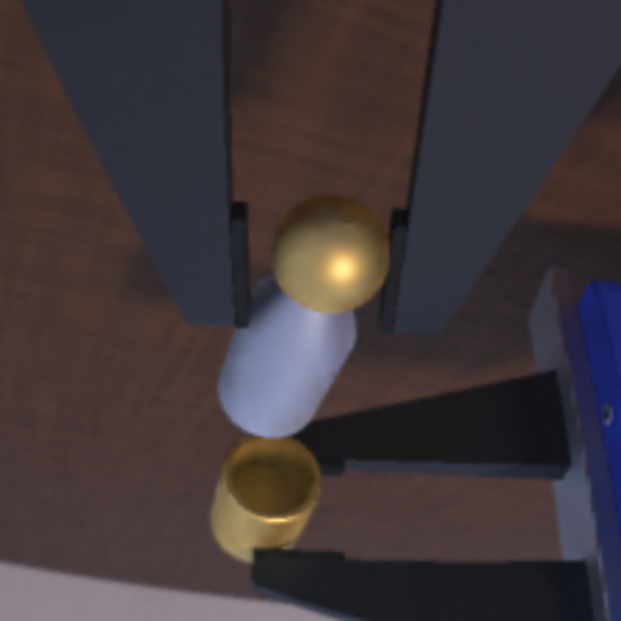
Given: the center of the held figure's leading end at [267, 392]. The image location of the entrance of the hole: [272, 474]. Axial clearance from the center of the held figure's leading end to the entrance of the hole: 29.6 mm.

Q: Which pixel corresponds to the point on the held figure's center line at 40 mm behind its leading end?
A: [335, 242]

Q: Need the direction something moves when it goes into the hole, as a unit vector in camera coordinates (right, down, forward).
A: [-0.29, 0.58, 0.76]

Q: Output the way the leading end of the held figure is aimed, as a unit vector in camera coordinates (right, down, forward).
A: [-0.33, 0.49, 0.81]

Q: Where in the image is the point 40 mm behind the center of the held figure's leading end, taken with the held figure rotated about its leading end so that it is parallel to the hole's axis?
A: [324, 215]

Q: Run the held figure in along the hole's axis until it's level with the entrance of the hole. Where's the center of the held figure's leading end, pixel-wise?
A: [242, 475]

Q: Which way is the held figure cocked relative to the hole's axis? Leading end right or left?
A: Left

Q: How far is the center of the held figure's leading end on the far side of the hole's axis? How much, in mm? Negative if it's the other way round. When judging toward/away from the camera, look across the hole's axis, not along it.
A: -2.3

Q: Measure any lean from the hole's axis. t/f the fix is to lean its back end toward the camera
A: false

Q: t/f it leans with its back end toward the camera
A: true
